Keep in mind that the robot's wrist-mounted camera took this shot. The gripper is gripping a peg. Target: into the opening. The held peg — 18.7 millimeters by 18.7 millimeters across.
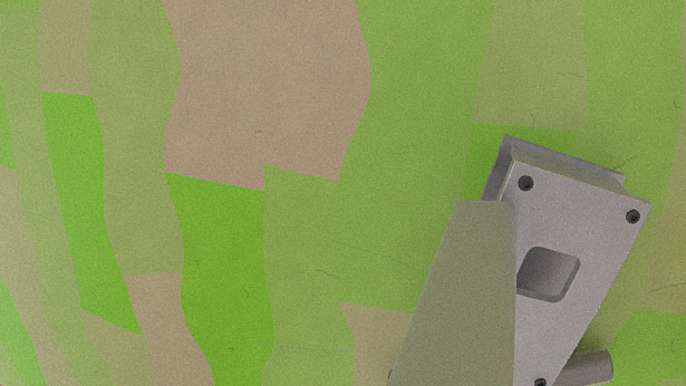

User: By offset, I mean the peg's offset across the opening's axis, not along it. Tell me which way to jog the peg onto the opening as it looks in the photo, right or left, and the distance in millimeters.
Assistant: Right, 15 millimeters
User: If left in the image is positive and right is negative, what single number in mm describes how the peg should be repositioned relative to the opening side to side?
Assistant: -15 mm
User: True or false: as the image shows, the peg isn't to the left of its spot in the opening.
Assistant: False
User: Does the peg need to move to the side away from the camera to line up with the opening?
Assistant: Yes
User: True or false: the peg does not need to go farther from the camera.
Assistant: False
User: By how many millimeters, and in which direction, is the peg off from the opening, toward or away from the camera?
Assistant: 26 mm toward the camera
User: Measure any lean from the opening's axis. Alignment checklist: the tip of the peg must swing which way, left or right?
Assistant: left
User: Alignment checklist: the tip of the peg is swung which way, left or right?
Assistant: right
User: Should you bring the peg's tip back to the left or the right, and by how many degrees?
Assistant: The left, 6°
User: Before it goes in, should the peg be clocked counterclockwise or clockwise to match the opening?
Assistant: clockwise
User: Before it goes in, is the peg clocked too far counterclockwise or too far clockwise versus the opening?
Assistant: counterclockwise
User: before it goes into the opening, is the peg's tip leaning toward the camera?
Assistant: no
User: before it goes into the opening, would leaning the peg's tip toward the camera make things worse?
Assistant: no
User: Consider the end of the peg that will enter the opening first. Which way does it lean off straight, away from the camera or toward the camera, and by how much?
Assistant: Away from the camera, 4°
